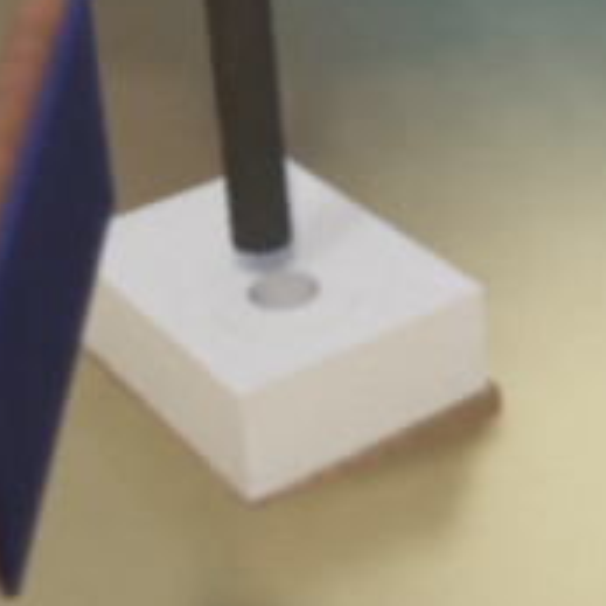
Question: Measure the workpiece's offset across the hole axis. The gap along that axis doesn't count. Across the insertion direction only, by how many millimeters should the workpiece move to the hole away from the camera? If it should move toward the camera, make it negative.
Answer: -6.3 mm
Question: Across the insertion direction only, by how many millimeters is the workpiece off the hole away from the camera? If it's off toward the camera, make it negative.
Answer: +6.3 mm
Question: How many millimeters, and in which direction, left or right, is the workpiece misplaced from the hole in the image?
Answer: 3.0 mm, left
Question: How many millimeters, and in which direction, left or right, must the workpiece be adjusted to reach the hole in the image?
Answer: 3.0 mm, right
